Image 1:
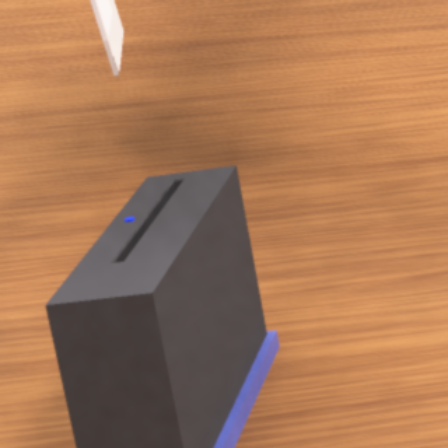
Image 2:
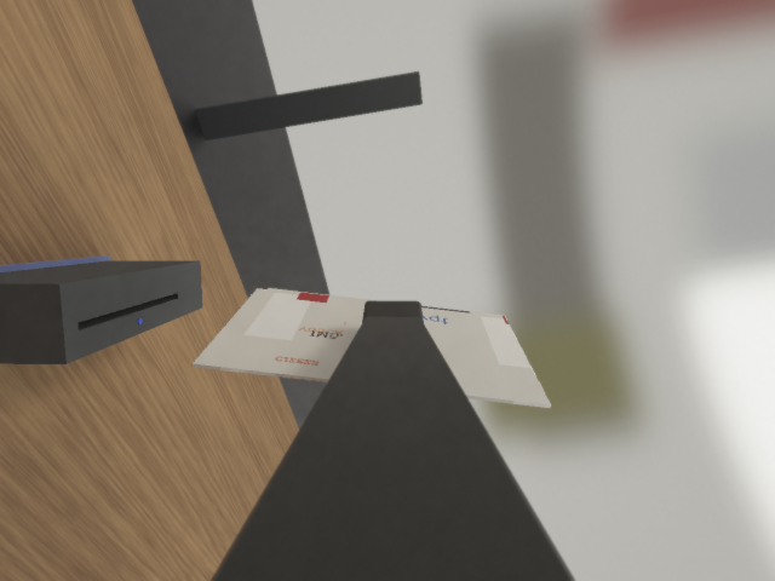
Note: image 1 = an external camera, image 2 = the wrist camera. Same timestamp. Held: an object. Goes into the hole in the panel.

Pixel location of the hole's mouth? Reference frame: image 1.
[150, 218]
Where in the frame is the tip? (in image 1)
[119, 52]
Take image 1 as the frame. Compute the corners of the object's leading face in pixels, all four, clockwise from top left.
[119, 34], [123, 32], [119, 74], [114, 75]
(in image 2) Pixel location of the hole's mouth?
[138, 308]
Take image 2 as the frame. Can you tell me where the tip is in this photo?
[231, 319]
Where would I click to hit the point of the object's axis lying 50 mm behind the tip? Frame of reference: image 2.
[401, 339]
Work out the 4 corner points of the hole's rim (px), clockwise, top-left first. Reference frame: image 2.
[79, 322], [177, 293], [178, 298], [80, 330]
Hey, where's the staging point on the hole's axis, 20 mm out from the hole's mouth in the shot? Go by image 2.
[203, 308]
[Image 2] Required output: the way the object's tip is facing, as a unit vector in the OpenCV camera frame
[-0.99, -0.12, -0.01]
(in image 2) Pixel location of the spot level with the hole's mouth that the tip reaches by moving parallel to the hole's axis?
[124, 318]
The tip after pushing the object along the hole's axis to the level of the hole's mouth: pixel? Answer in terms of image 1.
[149, 207]
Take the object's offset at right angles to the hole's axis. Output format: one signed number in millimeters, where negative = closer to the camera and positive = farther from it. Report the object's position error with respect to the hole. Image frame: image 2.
-7.5
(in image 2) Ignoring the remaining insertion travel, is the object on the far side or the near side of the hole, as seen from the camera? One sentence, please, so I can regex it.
It is on the near side.
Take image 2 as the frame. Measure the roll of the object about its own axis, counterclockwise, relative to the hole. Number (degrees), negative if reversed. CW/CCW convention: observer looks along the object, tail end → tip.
+13
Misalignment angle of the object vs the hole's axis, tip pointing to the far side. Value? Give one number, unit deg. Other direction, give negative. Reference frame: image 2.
-1
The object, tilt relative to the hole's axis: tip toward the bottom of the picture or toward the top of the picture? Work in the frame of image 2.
up
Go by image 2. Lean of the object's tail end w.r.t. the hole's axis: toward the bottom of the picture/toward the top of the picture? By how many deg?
down, 6 degrees
